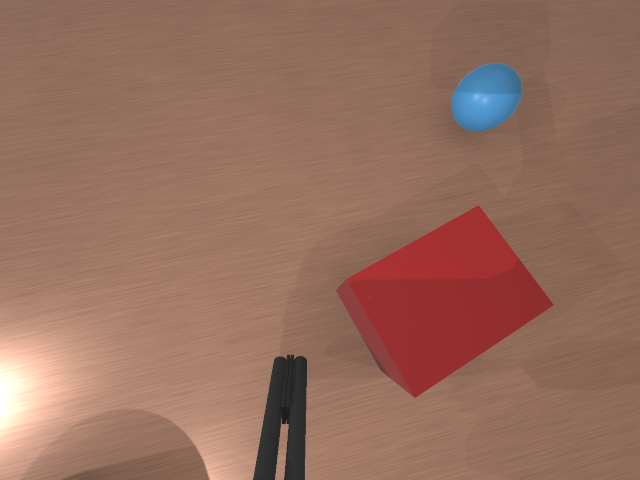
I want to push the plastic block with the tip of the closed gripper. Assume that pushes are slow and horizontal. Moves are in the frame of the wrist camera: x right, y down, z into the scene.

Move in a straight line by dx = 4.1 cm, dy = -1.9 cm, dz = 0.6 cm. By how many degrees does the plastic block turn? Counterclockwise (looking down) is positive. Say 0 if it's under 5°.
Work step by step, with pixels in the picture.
The push goes from (290, 362) to (377, 316).
In the picture, it goes mostly right.
The center of mass is at (424, 296). Projected to the push's height, it's at (417, 297).
The push's line passes through the center of mass.
Pushing right, through the center of mass, slides it with almost no turn.
Answer: 0
